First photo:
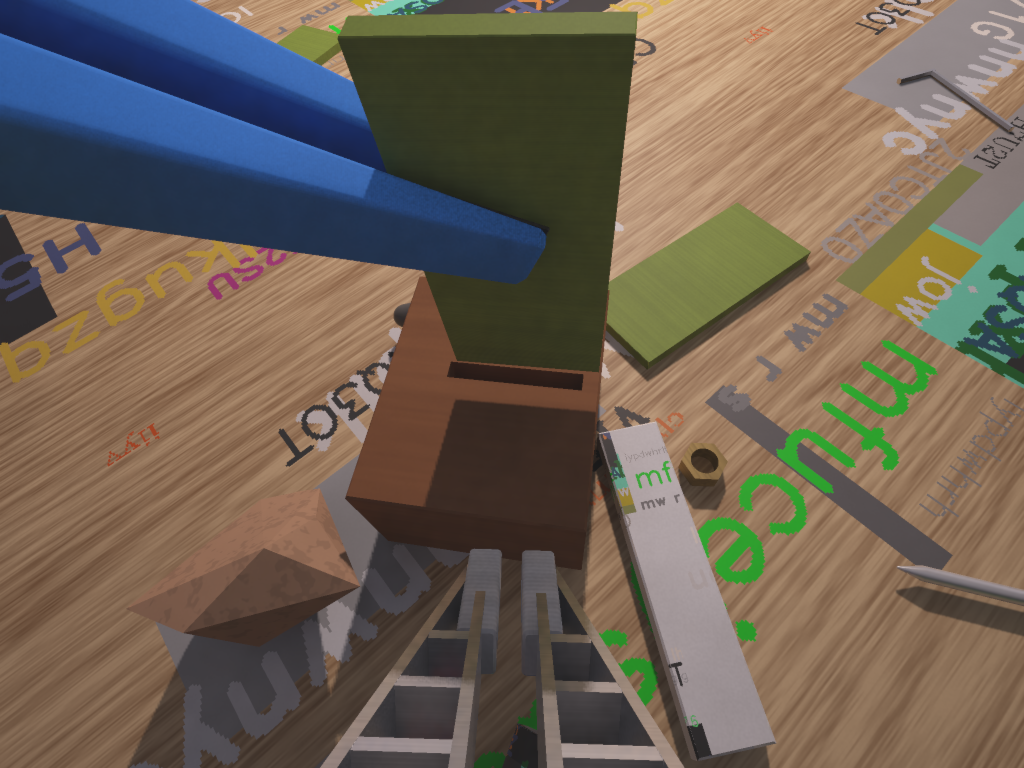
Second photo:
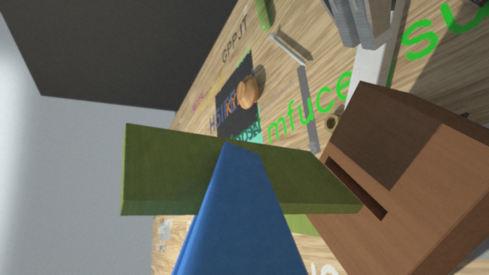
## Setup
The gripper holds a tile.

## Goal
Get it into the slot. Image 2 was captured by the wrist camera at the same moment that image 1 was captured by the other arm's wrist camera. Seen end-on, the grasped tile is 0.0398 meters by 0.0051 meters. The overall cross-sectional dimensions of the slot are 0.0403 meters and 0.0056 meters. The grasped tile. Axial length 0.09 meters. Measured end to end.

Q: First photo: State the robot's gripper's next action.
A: Tilt the tile's tail end 4° to the far side, pivoting on its tip. Shift the tile 0.004 m left and 0.001 m to the far side. Then push it straight in.
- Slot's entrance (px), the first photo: (514, 375)
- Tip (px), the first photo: (527, 358)
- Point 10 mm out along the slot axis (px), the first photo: (511, 356)
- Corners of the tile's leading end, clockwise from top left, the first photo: (460, 345), (600, 356), (599, 372), (457, 361)
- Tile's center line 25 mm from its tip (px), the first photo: (521, 307)
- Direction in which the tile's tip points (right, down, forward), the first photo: [0.09, 0.45, 0.89]
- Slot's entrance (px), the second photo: (351, 184)
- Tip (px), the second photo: (331, 178)
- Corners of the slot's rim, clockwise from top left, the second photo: (328, 155), (388, 211), (380, 221), (324, 163)
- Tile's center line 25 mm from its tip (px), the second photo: (290, 175)
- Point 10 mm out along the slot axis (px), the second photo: (336, 184)
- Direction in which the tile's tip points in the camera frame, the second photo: [0.86, 0.14, 0.49]
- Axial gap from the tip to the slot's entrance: 0.009 m
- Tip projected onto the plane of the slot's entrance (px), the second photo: (345, 178)
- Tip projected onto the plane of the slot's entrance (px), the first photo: (529, 376)
